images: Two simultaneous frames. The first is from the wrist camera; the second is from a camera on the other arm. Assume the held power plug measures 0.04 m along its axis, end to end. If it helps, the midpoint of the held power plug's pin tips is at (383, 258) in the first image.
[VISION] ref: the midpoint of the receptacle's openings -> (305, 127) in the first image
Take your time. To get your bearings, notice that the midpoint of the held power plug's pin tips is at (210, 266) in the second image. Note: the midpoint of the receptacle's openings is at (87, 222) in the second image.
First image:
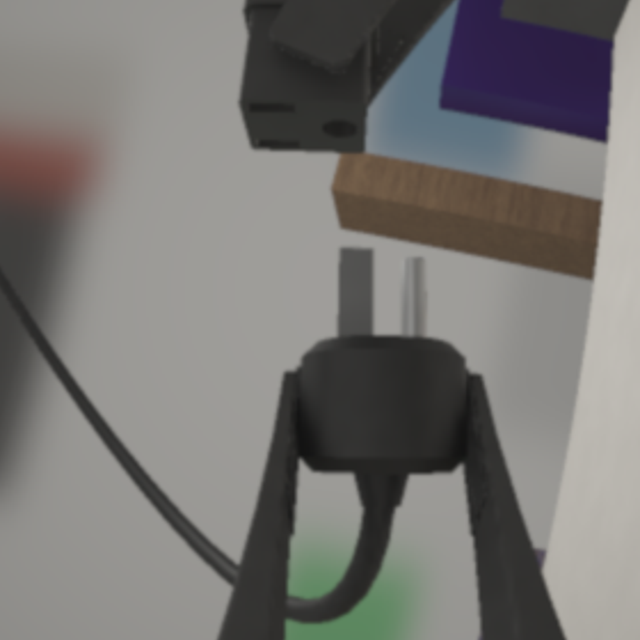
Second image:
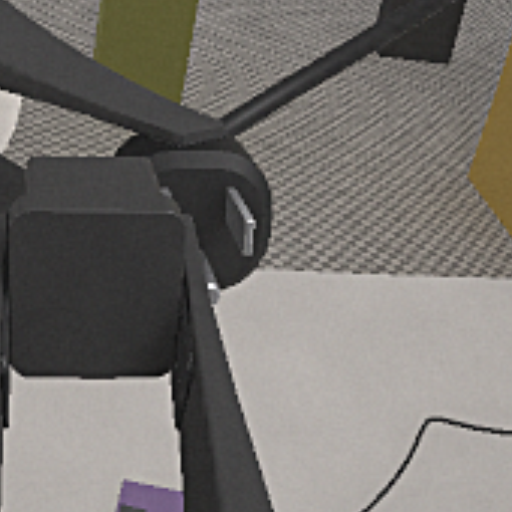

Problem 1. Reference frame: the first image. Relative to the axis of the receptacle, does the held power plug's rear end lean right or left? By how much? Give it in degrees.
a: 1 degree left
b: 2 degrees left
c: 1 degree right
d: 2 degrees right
d
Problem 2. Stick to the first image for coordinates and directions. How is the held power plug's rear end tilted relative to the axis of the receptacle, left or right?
Right
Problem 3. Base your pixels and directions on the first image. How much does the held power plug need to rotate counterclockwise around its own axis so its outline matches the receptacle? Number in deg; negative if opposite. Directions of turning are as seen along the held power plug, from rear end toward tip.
0
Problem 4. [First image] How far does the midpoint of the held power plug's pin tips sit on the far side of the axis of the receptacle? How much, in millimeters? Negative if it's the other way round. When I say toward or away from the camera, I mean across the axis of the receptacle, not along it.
+21.9
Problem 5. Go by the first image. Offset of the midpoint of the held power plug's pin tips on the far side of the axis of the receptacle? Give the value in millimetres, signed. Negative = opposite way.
+21.9
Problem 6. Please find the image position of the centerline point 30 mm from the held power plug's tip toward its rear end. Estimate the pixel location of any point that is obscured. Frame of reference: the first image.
(382, 418)
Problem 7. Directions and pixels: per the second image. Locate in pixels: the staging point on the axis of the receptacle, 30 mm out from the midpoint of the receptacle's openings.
(80, 156)
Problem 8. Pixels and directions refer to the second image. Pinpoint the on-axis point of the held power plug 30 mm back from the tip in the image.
(185, 205)
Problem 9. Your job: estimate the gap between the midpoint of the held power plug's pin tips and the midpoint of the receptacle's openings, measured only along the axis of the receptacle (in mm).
15.3 mm
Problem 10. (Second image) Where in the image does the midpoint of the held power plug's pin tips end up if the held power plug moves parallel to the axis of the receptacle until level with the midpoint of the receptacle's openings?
(226, 309)
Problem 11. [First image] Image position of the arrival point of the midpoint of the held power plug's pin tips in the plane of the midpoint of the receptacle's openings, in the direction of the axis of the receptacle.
(385, 184)
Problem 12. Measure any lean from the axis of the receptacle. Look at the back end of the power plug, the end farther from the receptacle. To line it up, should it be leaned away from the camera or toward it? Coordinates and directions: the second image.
Toward it
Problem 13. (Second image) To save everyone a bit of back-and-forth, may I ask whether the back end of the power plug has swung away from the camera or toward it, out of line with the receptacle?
Away
